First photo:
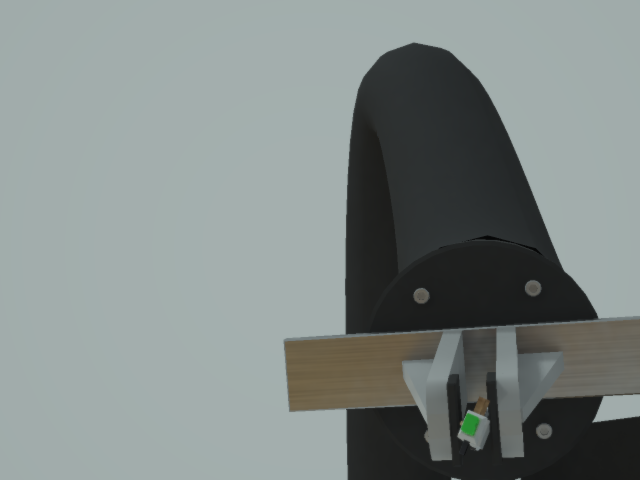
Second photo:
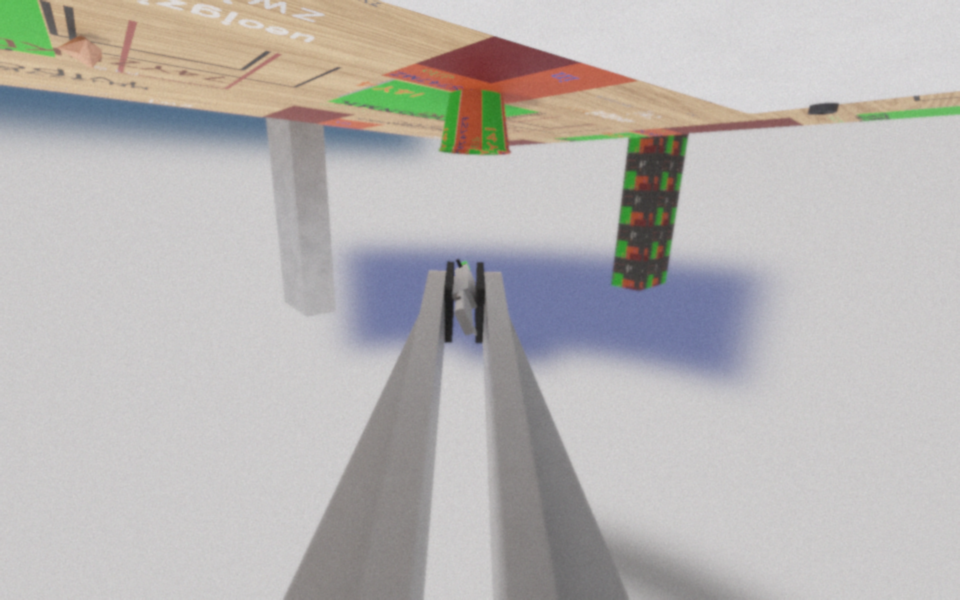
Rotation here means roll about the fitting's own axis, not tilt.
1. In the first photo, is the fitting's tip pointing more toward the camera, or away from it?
toward

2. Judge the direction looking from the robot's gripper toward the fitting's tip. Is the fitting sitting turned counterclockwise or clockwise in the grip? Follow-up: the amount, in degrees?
counterclockwise, 26°

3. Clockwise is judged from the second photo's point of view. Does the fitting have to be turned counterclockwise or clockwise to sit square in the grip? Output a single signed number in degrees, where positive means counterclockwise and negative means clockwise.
-26

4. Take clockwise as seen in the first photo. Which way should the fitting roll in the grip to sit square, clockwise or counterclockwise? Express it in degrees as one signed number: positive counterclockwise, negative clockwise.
26

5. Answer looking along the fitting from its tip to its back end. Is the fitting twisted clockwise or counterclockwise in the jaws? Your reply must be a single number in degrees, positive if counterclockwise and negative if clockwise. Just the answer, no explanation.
-26
